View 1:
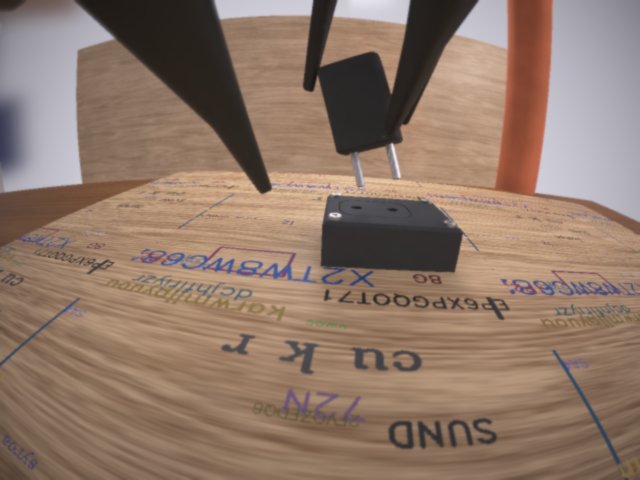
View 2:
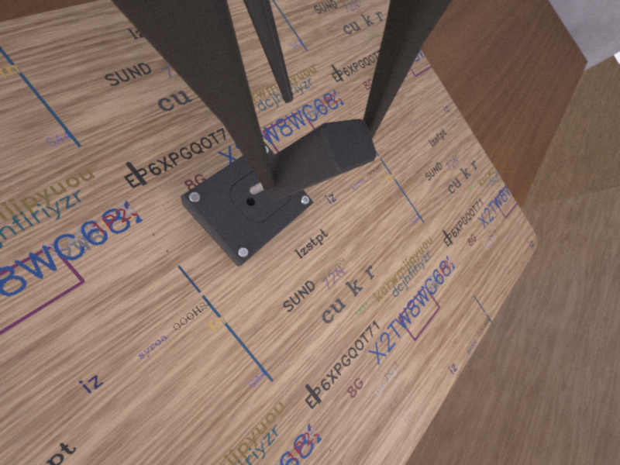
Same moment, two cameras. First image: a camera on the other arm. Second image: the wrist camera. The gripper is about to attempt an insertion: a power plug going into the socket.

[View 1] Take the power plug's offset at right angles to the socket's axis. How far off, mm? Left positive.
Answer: -1 mm
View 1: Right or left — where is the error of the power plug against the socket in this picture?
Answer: Right
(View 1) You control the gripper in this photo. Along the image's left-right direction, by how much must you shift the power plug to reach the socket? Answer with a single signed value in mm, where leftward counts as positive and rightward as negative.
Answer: +1 mm
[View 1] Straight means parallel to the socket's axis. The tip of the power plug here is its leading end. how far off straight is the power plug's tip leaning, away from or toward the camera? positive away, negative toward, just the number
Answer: -11°
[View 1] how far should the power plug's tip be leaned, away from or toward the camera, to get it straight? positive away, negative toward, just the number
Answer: +11°
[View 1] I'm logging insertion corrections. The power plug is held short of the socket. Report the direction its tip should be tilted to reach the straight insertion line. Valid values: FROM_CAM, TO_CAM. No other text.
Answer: FROM_CAM
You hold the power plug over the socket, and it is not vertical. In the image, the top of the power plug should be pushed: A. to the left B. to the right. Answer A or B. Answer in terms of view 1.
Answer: B
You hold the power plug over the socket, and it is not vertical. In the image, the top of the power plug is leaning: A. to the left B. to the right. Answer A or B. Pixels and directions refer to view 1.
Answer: A
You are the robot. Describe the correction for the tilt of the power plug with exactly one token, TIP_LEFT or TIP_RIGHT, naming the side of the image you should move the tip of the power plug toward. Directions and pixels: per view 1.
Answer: TIP_LEFT
